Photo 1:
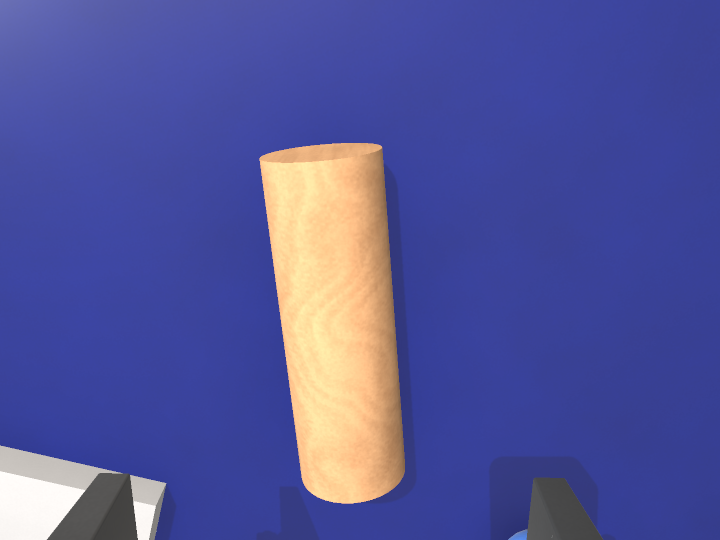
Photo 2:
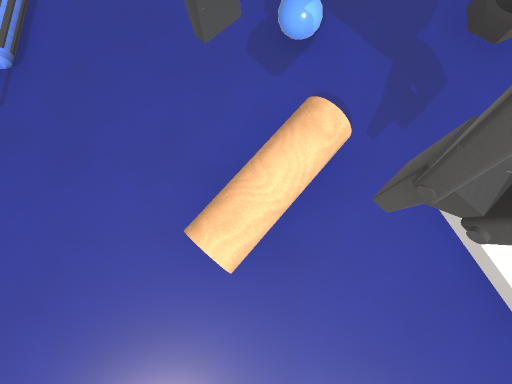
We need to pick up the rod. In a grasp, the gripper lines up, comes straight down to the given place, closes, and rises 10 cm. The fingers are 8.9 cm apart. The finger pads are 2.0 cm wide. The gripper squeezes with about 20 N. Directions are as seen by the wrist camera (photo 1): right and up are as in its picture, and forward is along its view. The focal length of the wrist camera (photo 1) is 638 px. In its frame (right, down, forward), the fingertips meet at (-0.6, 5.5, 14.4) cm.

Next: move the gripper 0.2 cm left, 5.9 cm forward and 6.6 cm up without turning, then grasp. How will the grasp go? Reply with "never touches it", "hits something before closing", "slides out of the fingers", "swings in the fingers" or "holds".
holds

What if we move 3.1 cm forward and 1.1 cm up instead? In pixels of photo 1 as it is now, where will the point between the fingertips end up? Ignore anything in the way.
(336, 429)

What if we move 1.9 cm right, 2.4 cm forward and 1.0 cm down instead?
(406, 515)

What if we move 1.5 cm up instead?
(331, 444)

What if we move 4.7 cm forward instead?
(338, 453)

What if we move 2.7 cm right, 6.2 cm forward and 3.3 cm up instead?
(422, 338)
